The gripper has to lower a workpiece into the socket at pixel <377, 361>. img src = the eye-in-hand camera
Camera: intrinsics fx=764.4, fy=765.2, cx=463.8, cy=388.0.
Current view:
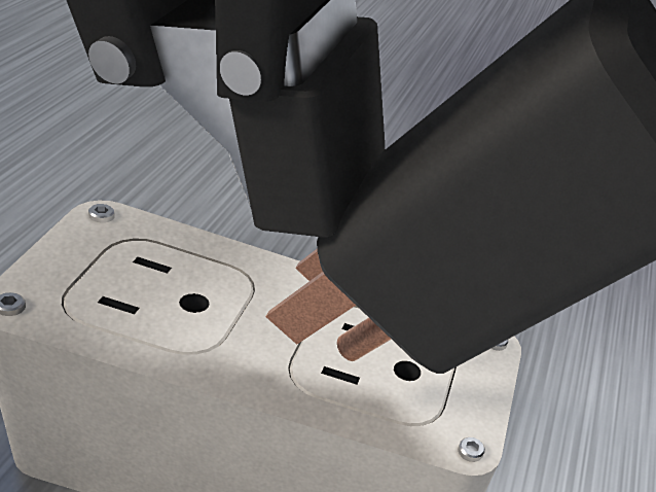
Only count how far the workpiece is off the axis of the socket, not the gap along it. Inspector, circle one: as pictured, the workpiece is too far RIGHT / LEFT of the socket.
Left

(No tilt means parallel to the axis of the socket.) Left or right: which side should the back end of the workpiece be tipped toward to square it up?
Left

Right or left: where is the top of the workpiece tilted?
right

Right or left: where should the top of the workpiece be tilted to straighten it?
left

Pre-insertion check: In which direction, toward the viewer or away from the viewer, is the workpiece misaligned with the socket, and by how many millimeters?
Toward the viewer, 10.6 mm

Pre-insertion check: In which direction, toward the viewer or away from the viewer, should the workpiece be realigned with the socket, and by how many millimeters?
Away from the viewer, 10.6 mm

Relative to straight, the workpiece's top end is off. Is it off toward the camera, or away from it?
toward

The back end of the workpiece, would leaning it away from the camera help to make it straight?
Yes

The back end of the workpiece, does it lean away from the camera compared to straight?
No
